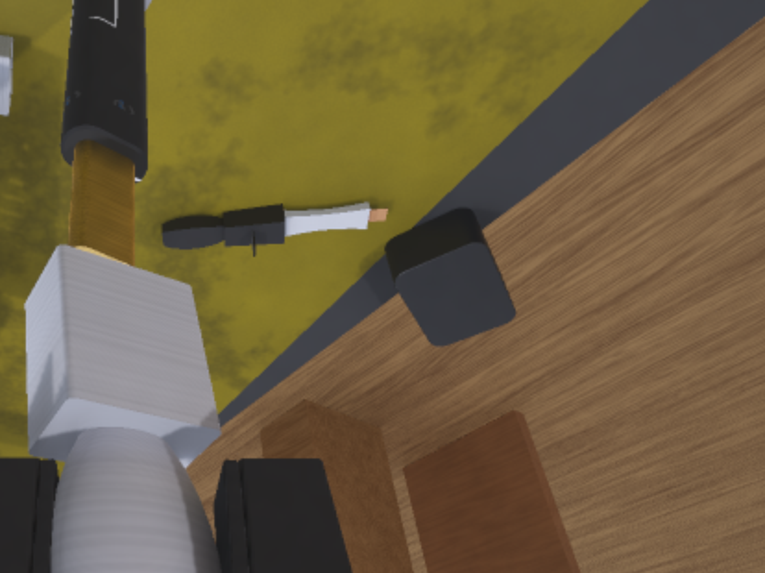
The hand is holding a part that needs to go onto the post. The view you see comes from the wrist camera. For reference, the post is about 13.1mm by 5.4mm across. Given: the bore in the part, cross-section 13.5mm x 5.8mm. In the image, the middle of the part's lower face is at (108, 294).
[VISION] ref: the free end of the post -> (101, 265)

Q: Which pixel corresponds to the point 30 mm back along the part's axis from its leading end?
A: (129, 484)

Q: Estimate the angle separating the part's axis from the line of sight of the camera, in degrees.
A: 46°

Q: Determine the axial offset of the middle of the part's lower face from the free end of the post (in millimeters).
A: 25 mm

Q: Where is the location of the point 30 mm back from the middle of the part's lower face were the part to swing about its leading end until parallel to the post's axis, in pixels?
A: (103, 488)

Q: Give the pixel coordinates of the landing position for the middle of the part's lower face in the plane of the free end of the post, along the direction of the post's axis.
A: (111, 178)

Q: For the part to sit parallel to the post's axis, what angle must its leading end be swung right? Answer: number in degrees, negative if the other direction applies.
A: 6

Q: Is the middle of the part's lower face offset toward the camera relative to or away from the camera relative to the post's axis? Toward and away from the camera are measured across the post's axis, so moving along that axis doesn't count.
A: toward

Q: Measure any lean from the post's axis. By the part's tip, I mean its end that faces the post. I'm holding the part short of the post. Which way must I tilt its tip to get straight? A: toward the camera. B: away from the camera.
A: A

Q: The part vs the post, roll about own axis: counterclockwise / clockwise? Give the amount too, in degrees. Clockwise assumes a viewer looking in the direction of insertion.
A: counterclockwise, 2°

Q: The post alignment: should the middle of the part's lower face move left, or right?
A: left

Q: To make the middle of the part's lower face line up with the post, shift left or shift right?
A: left

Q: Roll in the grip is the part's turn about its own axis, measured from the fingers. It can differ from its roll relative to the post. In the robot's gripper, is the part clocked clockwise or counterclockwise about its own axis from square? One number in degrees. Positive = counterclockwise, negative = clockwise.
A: -28
